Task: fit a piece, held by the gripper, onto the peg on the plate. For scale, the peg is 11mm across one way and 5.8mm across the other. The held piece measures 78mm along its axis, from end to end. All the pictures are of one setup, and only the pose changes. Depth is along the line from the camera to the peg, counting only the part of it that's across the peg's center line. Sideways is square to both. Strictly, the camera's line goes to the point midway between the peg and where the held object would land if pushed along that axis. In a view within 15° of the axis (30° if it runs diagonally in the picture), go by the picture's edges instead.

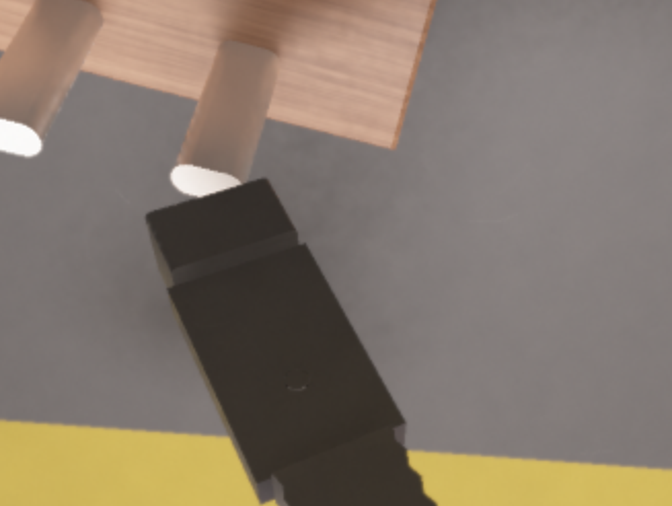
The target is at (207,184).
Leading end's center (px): (212,223)
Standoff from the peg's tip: 8.0 mm

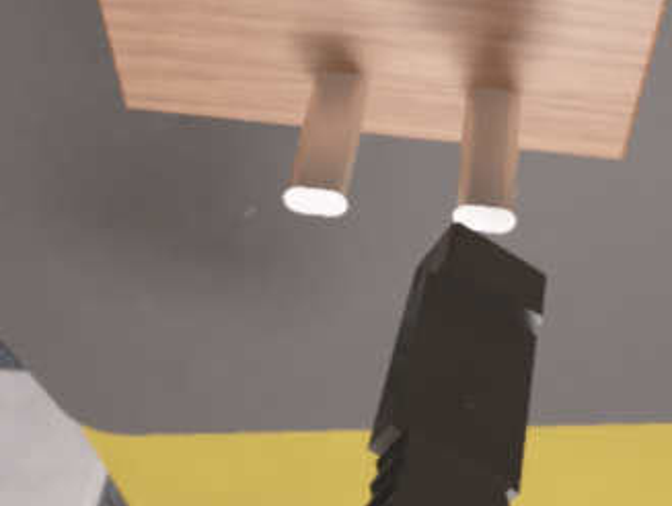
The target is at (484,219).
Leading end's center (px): (480,272)
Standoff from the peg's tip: 15.8 mm

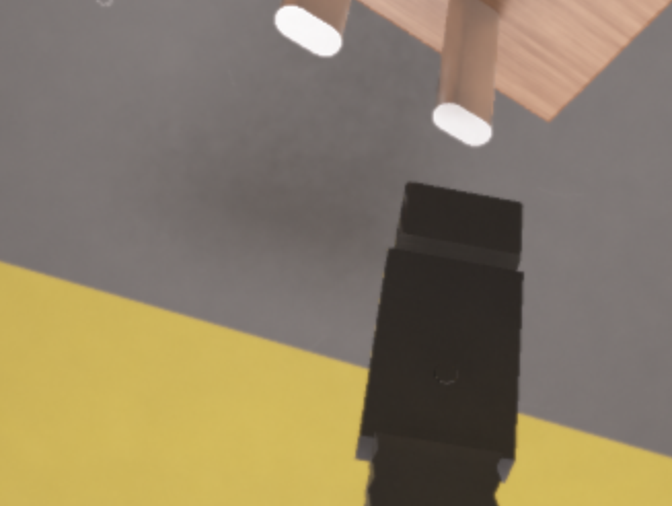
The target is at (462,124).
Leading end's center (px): (458,220)
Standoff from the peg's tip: 24.4 mm

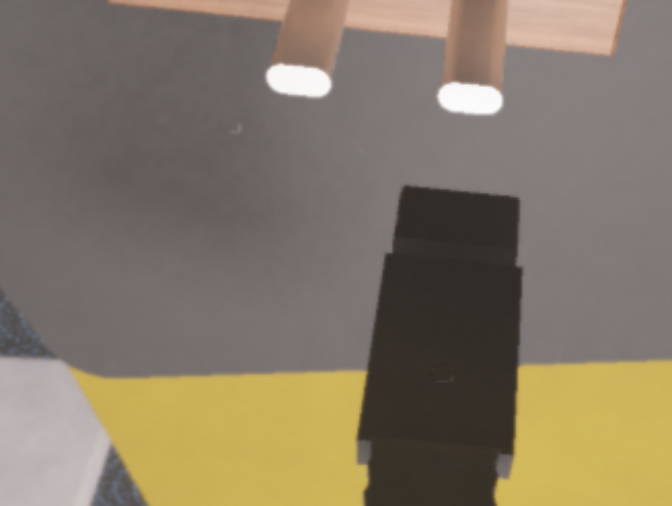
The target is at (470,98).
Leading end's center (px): (458,220)
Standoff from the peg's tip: 29.7 mm

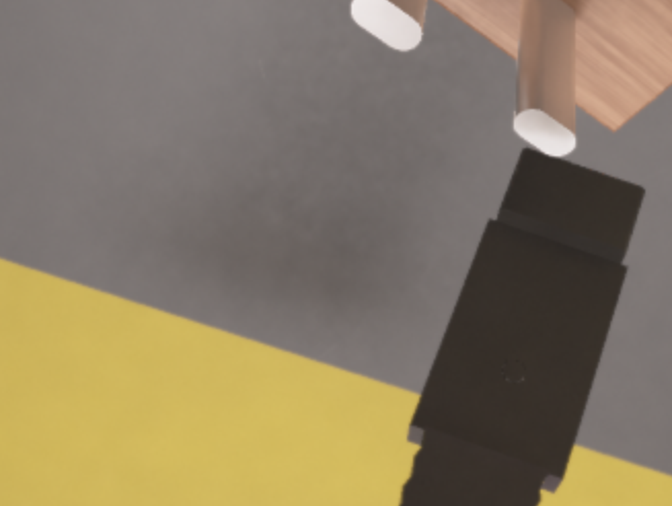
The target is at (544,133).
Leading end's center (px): (575,192)
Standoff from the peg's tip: 14.5 mm

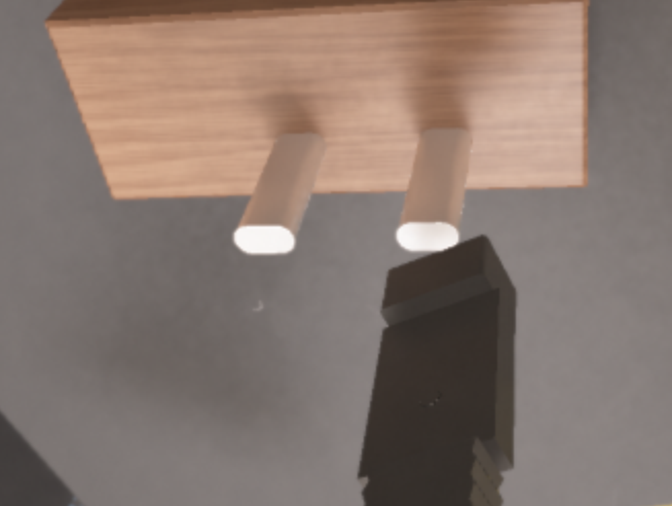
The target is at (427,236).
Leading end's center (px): (452,281)
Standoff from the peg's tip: 13.4 mm

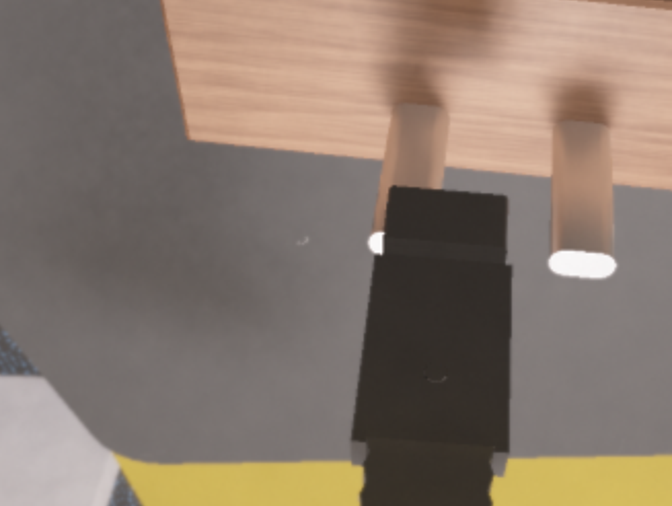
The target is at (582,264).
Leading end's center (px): (446,219)
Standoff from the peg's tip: 2.1 mm

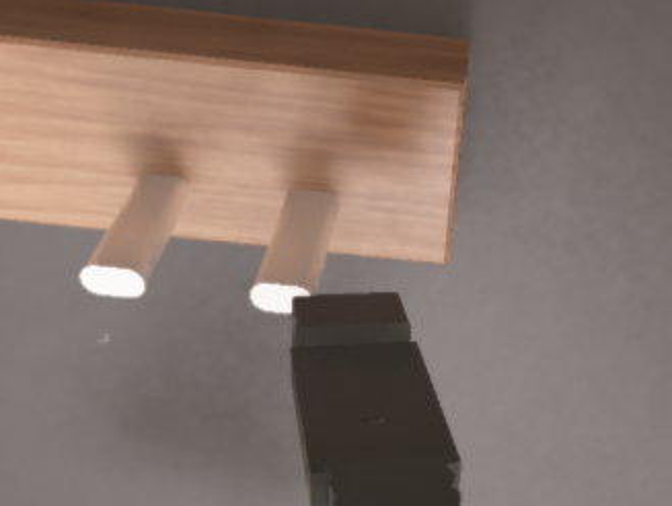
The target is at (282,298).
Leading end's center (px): (345,326)
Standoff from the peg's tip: 6.9 mm
